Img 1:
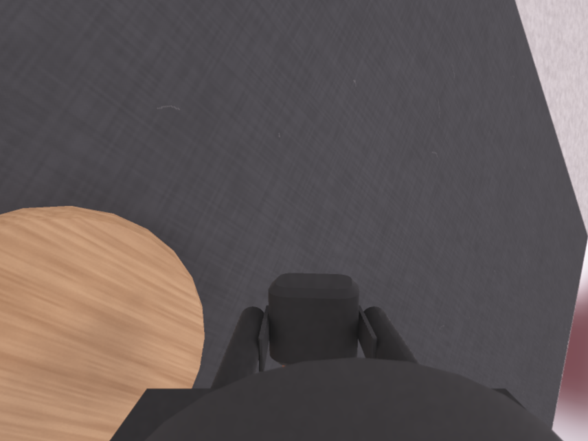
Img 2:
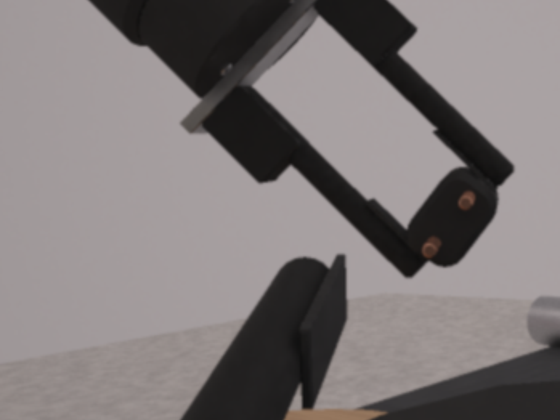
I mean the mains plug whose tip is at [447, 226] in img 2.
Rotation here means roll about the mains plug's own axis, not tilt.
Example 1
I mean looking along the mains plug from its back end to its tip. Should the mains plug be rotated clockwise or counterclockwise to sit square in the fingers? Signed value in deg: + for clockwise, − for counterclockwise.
-6

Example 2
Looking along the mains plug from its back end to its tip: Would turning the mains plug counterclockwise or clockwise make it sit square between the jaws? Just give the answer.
counterclockwise
